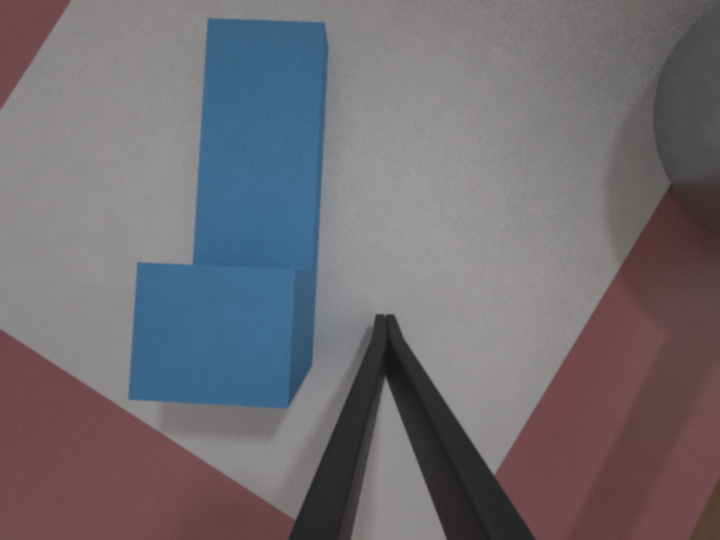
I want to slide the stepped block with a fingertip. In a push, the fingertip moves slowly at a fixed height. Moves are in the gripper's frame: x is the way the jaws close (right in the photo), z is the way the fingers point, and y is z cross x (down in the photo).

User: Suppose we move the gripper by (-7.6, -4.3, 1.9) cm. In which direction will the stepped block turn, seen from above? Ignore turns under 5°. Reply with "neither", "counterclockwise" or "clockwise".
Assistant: clockwise

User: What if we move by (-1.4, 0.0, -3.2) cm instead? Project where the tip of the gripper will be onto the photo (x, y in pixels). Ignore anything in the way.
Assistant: (349, 389)

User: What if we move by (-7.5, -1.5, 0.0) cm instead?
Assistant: (211, 300)
